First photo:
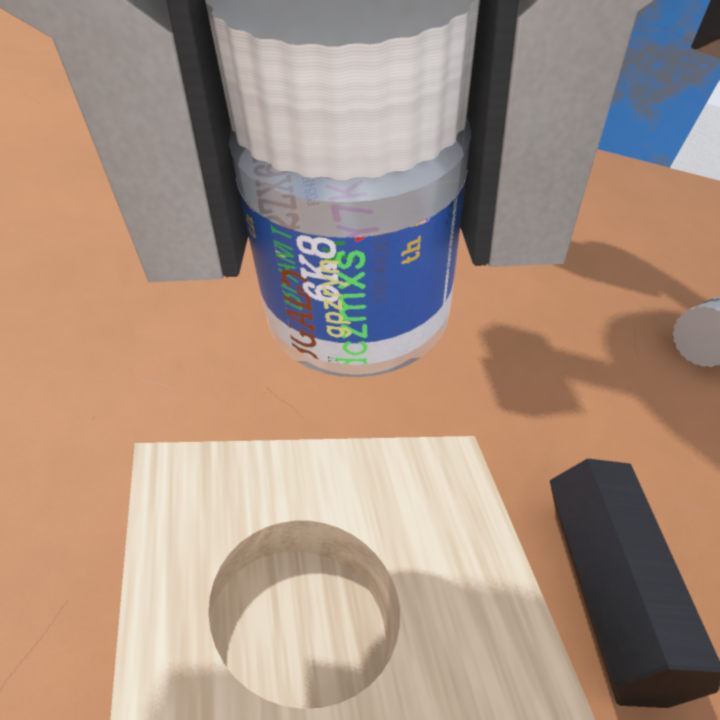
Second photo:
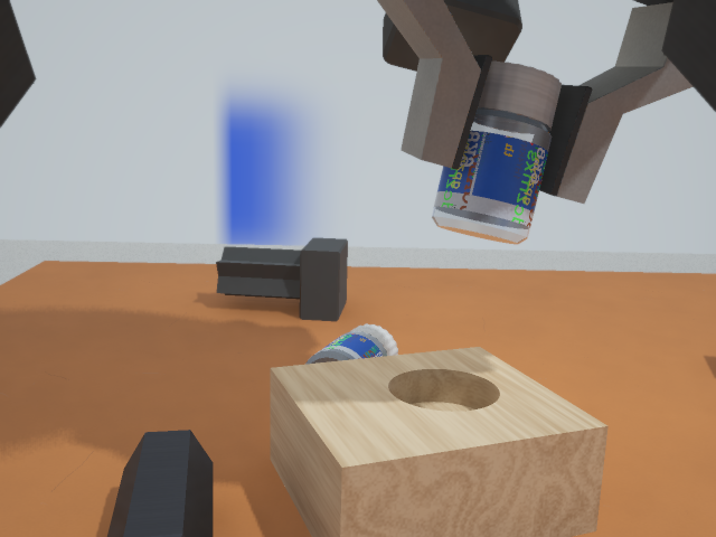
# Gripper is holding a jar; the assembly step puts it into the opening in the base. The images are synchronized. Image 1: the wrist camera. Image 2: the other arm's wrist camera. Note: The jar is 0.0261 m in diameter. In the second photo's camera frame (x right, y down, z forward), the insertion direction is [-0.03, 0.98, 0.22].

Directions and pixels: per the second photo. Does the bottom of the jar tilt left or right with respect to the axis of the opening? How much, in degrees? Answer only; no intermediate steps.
10 degrees left
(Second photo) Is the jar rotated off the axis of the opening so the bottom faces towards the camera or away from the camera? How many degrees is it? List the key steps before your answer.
If it were straight, the jar would be seen about 80° from end-on
It's seen about 93° from end-on
Its rear end leans 93 - 80 = 13° away from the camera, so its bottom points towards the camera
So: 13 degrees towards
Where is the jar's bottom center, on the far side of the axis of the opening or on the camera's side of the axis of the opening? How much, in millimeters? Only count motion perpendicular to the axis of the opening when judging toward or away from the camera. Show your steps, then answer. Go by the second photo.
The second photo: bottom at x=477, y=235, opening at x=443, y=388
The first photo: bottom at x=358, y=314, opening at x=307, y=603
Let g be the gap along the axis, d the offset away from the second photo's camera, and s the offset to the right in the second photo
s ≈ 6.9 mm
In the second photo it looks 41.2 mm out along the axis: 0.93 g + 0.37 d - 0.01 s = 41.2
In the first photo it looks 39.2 mm out along the axis: 0.46 g - 0.89 d + 0.08 s = 39.2
Solving: g = 51.1 mm, d = -17.0 mm
So: 17.0 mm to the camera's side
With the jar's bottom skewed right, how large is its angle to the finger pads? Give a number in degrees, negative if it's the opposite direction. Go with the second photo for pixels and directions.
0
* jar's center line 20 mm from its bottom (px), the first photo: x=352, y=199
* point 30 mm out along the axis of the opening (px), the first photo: x=336, y=506
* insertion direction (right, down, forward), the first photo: [-0.20, 0.73, 0.65]
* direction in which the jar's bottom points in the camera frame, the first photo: [0.03, 0.63, 0.77]
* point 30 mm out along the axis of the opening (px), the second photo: x=449, y=294
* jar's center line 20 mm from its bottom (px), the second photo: x=494, y=162
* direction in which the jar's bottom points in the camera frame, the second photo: [-0.23, 0.97, 0.02]
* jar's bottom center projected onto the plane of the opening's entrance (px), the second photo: x=465, y=413
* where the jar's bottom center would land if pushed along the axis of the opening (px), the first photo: x=307, y=514
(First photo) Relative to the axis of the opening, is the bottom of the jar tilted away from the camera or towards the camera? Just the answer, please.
away
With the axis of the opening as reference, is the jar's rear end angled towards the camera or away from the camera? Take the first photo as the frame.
towards
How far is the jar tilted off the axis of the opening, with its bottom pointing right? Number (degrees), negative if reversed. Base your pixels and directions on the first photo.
+11
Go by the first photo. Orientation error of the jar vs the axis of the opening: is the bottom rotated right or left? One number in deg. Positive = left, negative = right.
-11
